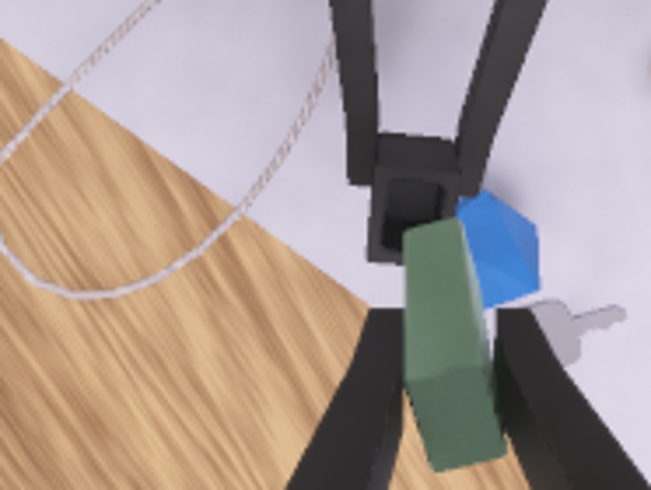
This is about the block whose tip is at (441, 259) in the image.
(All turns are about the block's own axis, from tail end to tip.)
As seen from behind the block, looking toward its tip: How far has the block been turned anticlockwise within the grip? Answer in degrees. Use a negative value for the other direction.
+15.8

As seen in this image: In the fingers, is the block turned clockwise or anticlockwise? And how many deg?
15.8° anticlockwise

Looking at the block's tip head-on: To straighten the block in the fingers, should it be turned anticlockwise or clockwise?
anticlockwise

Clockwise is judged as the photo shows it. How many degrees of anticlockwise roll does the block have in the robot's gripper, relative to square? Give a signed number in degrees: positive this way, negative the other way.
+15.8
